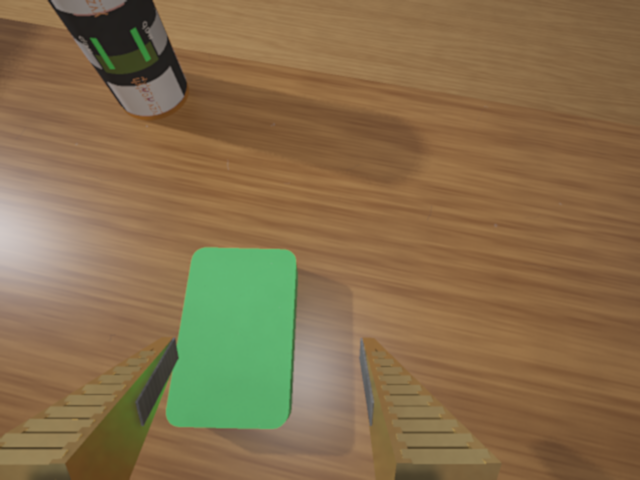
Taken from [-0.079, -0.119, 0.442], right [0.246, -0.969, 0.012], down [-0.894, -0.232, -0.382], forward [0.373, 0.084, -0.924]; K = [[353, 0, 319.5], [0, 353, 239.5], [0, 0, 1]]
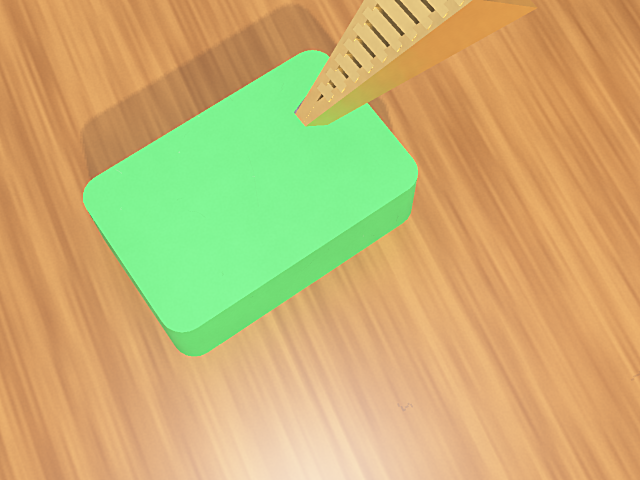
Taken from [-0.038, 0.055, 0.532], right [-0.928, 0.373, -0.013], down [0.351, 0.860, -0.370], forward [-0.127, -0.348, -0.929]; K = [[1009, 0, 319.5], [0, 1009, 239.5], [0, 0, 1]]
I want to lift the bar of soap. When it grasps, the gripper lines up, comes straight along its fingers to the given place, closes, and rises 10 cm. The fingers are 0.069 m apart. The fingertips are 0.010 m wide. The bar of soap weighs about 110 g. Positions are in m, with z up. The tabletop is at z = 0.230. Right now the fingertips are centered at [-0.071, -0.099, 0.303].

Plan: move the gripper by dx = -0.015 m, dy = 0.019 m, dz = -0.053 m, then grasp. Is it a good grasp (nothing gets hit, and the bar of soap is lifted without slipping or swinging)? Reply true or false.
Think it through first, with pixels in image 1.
Open fingertips: [168, 377] and [304, 377]
Their height above the table: 0.019 m
Way in: clear.
The fingers overlap it by 0.015 m from their tips.
Width at the pads: 0.057 m
Once gripped, the pads press on it head-on.
Weight: about 110 g
Center of mass: [241, 333]
The pads can hold that.
Answer: true

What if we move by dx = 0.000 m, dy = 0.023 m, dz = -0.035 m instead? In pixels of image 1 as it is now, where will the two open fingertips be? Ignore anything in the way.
[158, 342] and [303, 343]

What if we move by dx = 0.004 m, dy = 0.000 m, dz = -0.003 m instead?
[183, 338] and [359, 338]

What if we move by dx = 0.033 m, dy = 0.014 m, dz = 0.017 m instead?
[162, 244] and [347, 245]

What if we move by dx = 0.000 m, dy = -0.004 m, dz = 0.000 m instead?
[187, 350] and [370, 350]

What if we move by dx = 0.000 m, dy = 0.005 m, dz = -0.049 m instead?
[202, 354] and [338, 355]

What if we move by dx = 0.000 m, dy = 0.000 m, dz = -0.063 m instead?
[219, 359] and [346, 359]

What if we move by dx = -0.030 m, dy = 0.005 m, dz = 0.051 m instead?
[14, 459] and [338, 459]
